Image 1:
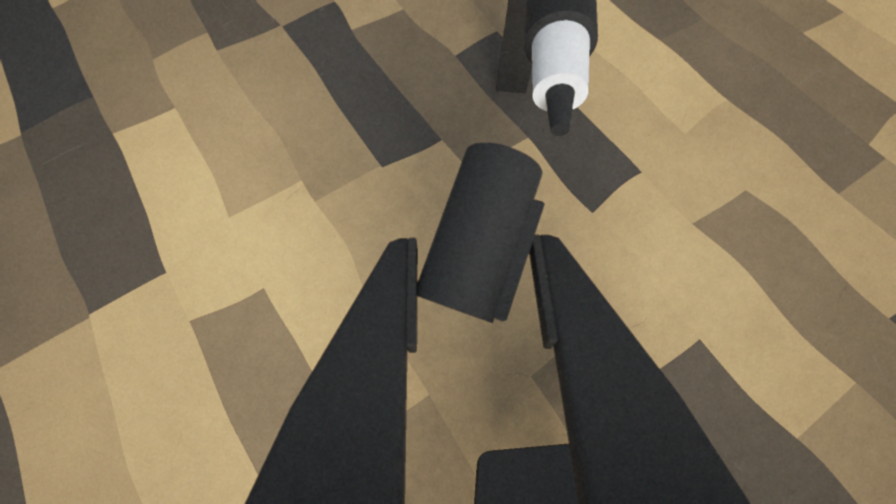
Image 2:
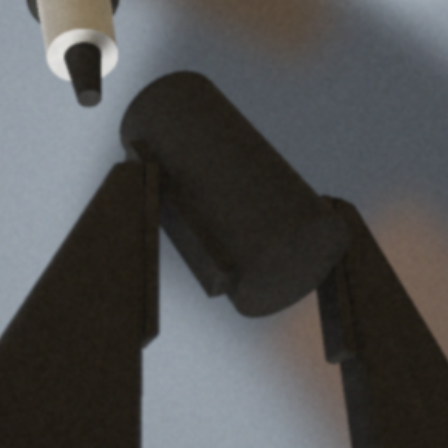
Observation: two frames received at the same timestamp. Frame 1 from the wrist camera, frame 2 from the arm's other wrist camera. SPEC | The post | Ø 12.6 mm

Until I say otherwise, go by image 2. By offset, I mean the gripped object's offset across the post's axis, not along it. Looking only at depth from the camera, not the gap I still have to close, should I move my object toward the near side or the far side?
Toward the near side.
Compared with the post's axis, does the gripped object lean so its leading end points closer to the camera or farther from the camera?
Farther
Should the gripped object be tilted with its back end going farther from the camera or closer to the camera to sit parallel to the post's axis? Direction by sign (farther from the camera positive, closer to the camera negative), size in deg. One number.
+7
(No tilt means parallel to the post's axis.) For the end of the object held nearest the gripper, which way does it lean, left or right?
right
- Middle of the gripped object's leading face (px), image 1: [504, 162]
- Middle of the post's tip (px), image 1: [559, 130]
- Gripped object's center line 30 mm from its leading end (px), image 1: [456, 297]
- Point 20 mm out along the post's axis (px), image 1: [559, 216]
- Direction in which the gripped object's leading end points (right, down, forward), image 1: [0.34, -0.93, 0.14]
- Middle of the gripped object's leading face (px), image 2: [169, 118]
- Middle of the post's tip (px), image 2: [89, 99]
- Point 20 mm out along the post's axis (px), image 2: [106, 204]
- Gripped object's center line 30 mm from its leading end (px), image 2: [282, 257]
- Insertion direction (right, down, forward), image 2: [-0.21, -0.81, 0.56]
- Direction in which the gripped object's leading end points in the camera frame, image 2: [-0.49, -0.64, 0.59]
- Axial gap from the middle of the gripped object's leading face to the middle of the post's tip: 6.2 mm
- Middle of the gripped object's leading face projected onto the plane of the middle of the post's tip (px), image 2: [162, 88]
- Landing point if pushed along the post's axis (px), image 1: [505, 137]
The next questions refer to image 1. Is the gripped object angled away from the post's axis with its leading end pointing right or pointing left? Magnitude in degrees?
Right, 15 deg
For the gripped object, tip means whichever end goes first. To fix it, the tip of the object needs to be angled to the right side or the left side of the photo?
It needs to be angled to the left side.
